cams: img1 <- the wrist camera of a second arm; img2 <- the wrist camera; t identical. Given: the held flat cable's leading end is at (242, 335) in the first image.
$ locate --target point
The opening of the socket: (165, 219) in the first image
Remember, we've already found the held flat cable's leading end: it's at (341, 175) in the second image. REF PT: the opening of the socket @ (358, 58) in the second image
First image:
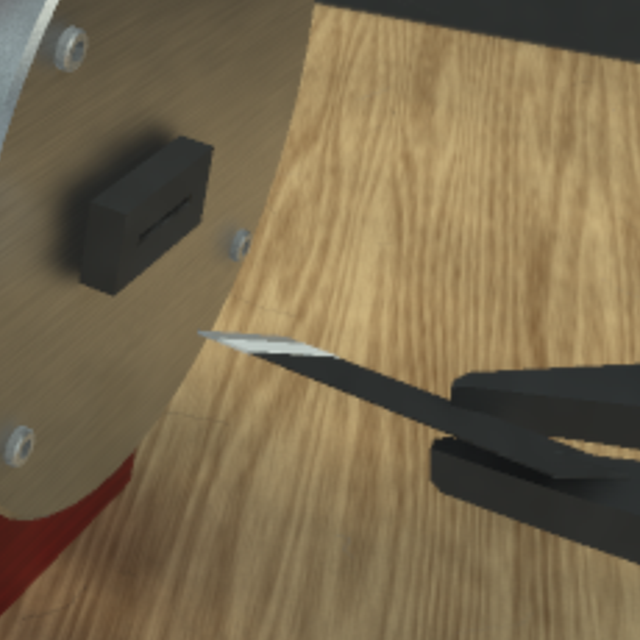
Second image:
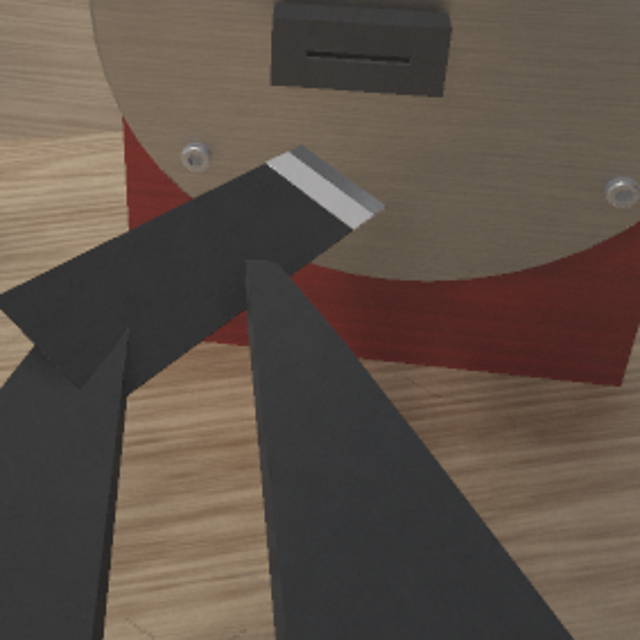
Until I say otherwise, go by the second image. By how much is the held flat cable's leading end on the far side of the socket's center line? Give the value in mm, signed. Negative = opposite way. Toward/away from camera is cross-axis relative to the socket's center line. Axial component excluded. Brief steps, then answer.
The second image: leading end at (341, 175), socket at (358, 58)
The first image: leading end at (242, 335), socket at (165, 219)
Let g be the gap along the axis, d the offset away from the second image's camera, and s the offset to the right in the second image
s ≈ -2.5 mm
In the second image it looks 16.3 mm out along the axis: 0.5 g + 0.86 d + 0.02 s = 16.3
In the first image it looks 14.1 mm out along the axis: 0.94 g + 0.18 d + 0.28 s = 14.1
Solving: g = 13.6 mm, d = 11.1 mm
Final answer: 11.1
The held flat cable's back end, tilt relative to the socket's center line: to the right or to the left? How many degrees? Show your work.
Leading end at (341, 175)
50 mm back along its center line: (102, 319)
If it were straight, that would be at (340, 526)
The difference has a component of 237.0 px to the left
At about 10.9 px/mm, that's 237.0 / 10.9 = 21.7 mm
Its back end leans asin(21.7 / 50) = 26° that way, so its leading end points to the right
Final answer: left, 26°
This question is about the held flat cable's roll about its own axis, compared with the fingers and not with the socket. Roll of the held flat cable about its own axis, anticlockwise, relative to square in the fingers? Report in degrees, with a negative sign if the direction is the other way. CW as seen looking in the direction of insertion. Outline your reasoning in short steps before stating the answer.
Across its leading end, its midline runs from (301, 146) to (384, 206)
Square in the fingers, that would run from (297, 166) to (389, 185)
So it's rolled about 25° clockwise
Final answer: -25
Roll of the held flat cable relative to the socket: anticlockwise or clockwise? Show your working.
Across its leading end, its midline runs from (301, 146) to (384, 206)
Matched to the socket, that would run from (297, 160) to (388, 191)
So it's rolled about 19° clockwise
Final answer: clockwise
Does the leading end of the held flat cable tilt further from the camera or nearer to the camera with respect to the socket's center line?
further
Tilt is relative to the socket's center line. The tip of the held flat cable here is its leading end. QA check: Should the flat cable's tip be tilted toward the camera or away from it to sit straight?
The tip should be tilted 20° toward the camera.
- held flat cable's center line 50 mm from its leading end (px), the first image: (547, 455)
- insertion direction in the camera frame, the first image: [-0.85, -0.30, 0.44]
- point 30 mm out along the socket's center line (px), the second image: (361, 187)
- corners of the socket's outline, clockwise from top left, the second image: (307, 51), (410, 58), (409, 64), (307, 57)
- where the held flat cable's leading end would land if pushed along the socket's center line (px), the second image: (342, 120)
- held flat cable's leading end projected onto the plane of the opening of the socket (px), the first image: (148, 299)
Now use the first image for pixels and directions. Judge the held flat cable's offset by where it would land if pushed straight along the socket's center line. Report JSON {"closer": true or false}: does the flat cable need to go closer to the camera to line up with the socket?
{"closer": true}
